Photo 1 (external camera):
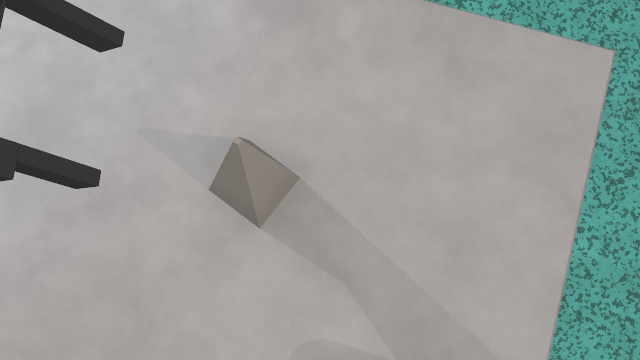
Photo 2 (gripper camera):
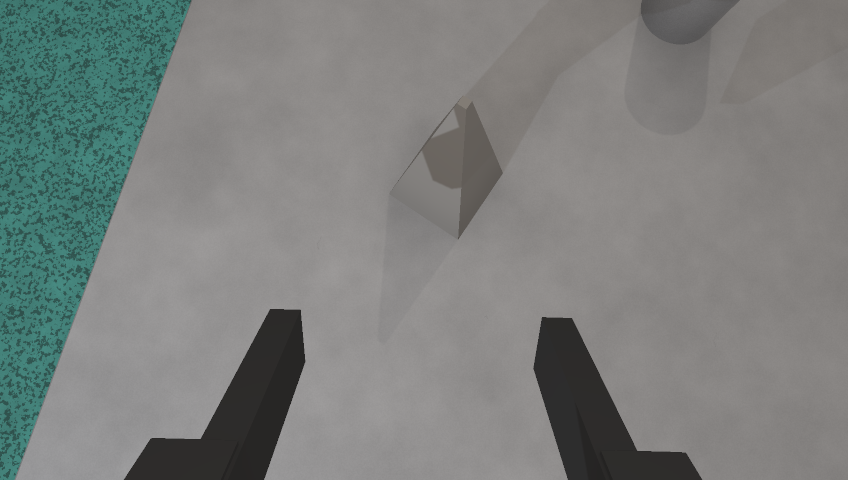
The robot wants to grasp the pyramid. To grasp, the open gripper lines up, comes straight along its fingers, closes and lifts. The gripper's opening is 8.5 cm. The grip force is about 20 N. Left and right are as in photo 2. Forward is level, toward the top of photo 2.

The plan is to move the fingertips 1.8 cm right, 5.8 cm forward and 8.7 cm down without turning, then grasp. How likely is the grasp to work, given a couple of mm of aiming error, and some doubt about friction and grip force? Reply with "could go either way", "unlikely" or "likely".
unlikely

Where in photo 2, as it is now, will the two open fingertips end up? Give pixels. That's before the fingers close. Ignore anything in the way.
[376, 227] and [525, 232]
